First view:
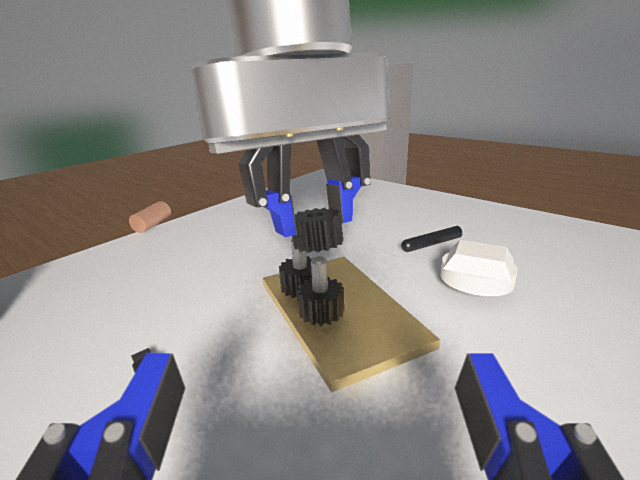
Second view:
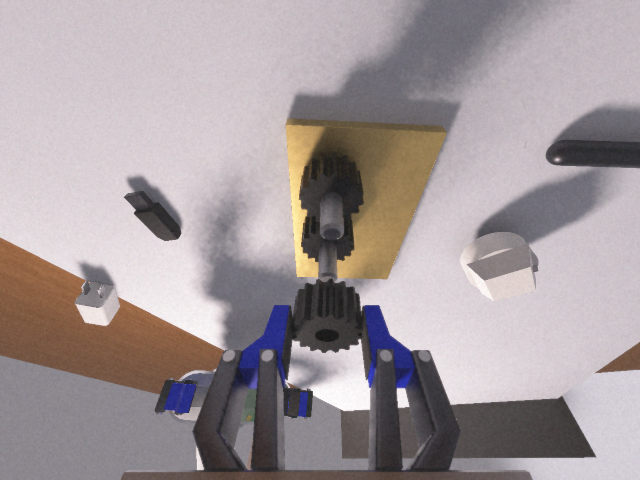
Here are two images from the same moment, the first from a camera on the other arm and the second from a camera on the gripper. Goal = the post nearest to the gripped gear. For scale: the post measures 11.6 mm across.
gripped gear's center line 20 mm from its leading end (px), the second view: (327, 333)
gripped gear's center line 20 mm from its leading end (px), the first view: (315, 216)
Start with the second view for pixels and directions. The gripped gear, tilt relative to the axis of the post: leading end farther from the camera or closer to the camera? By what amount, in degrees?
farther, 8 degrees
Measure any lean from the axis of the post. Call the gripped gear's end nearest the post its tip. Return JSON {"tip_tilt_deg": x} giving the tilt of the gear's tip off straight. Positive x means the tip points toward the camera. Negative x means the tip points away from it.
{"tip_tilt_deg": -8}
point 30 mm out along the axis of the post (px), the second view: (327, 331)
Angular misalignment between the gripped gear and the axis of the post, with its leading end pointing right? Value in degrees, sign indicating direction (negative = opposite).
+1
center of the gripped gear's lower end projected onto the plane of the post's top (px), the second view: (327, 280)
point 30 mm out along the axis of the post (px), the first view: (317, 220)
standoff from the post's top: 12.4 mm
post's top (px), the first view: (318, 258)
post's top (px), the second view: (327, 280)
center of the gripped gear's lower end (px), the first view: (318, 243)
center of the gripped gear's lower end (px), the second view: (327, 299)
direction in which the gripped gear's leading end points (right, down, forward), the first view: [0.11, 0.94, 0.33]
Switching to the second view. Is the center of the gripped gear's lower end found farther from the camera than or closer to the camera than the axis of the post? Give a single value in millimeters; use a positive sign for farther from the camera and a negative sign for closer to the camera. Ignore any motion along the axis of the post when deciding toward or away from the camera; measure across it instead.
+0.1
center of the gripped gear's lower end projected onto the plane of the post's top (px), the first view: (319, 258)
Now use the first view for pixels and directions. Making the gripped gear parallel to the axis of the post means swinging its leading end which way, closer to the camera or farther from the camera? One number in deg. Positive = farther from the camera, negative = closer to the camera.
+7
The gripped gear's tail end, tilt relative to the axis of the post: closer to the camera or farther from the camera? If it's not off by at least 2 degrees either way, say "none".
farther
